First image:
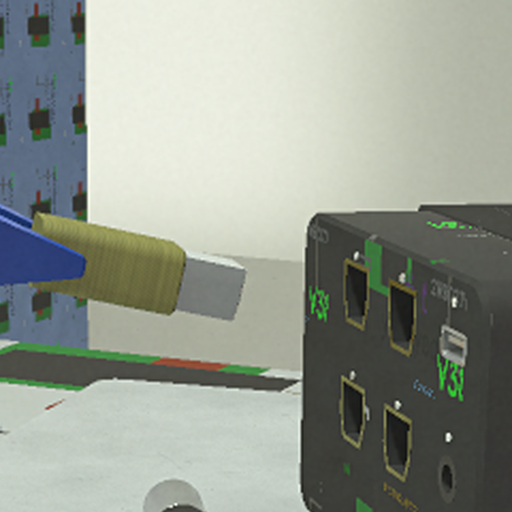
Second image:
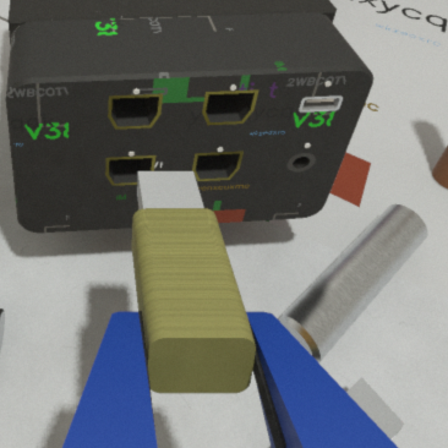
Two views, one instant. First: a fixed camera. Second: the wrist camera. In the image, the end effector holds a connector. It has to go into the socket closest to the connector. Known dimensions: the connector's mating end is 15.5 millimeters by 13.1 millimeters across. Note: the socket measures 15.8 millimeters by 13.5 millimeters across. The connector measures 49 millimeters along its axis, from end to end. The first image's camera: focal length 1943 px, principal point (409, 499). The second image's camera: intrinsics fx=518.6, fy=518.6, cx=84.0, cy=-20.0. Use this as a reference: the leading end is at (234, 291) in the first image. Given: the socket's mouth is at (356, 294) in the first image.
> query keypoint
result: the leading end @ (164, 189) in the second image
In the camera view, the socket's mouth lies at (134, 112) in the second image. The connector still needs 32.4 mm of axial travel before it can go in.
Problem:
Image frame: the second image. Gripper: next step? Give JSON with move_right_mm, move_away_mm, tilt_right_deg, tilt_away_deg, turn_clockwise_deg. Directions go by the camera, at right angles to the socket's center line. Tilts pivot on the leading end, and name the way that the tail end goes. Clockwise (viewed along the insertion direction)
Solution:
{"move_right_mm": -4.0, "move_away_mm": 1.4, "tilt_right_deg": 1, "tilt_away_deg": 13, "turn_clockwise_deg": 0}
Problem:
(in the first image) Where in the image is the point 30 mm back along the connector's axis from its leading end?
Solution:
(112, 265)
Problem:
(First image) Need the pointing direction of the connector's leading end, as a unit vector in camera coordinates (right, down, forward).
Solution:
[0.93, 0.17, 0.34]
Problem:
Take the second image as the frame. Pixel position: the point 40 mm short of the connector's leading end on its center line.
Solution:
(191, 323)
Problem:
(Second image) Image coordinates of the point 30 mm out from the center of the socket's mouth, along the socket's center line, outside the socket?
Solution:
(149, 188)
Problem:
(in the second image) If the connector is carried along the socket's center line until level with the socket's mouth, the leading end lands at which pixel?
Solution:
(145, 106)
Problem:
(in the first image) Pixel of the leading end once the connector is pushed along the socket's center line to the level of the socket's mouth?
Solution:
(361, 288)
